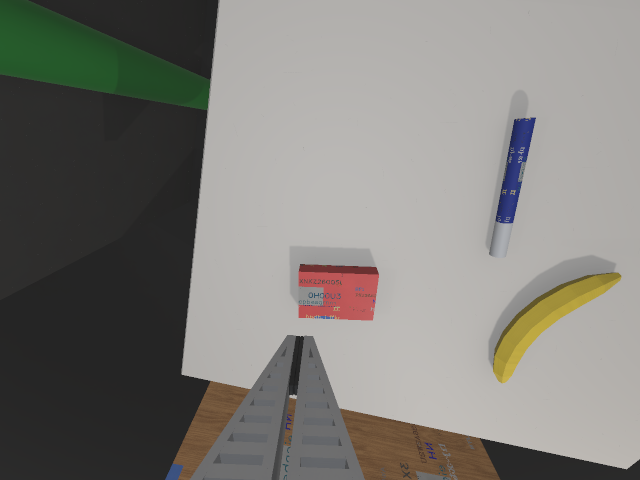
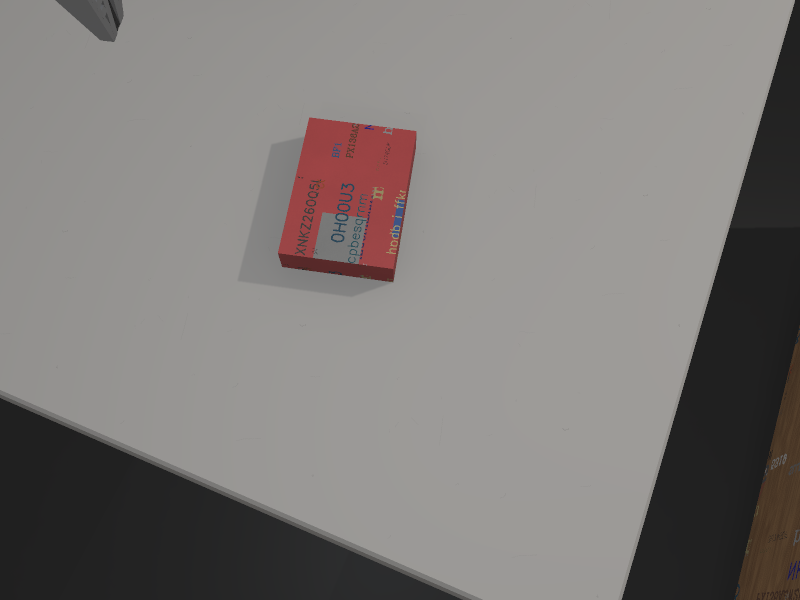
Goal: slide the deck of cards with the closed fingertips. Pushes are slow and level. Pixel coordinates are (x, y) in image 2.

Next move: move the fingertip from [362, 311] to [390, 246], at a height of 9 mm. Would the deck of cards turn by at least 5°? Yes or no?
Yes
